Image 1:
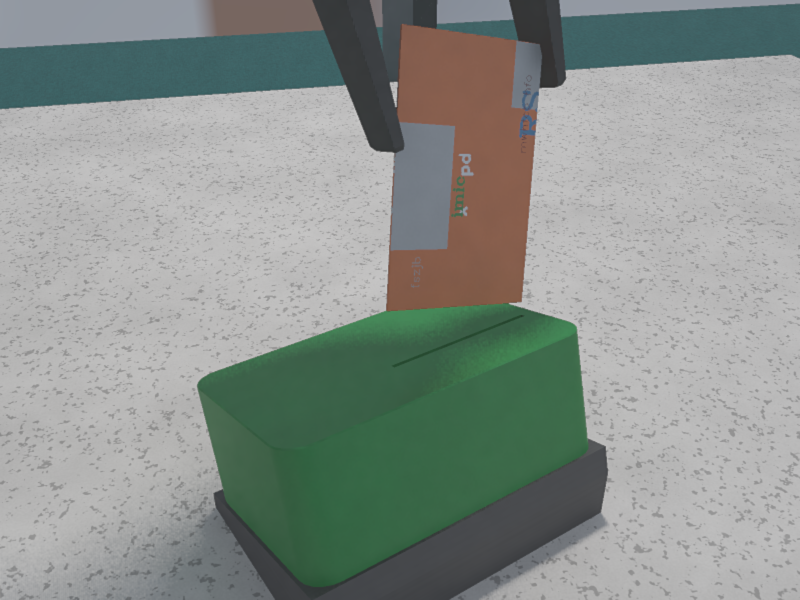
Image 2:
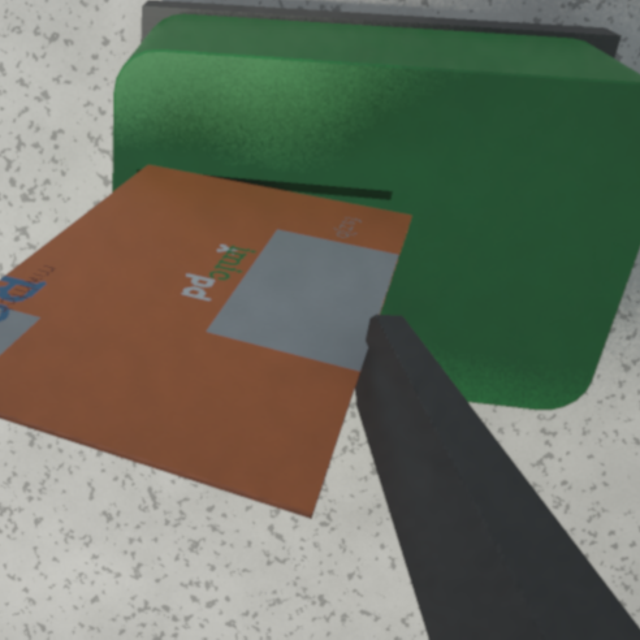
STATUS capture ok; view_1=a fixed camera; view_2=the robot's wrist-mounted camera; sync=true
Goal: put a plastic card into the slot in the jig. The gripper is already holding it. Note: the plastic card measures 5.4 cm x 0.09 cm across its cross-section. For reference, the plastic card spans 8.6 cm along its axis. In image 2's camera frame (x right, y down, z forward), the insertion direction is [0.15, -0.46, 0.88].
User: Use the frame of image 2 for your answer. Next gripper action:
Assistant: Swing the plastic card's back end 14.2° to the right, pivoting on its leading end. Move the plastic card 2.4 mm to the left and 3.8 mm away from the viewer. Then slide it straight in.
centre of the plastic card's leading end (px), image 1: (457, 306)
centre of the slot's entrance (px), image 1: (460, 339)
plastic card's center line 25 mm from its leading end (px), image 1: (462, 230)
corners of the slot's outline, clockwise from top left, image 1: (391, 365), (520, 314), (524, 316), (395, 367)
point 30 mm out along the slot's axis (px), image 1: (448, 255)
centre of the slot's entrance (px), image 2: (261, 184)
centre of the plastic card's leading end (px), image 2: (273, 190)
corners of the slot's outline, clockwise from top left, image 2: (138, 169), (391, 191), (389, 200), (137, 178)
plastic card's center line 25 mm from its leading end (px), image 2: (235, 237)
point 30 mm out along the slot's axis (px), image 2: (257, 241)
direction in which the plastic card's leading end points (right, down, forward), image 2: [0.39, -0.42, 0.82]
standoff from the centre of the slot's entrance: 13.5 mm
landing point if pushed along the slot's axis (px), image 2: (273, 168)
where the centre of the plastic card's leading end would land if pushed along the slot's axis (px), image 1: (462, 344)
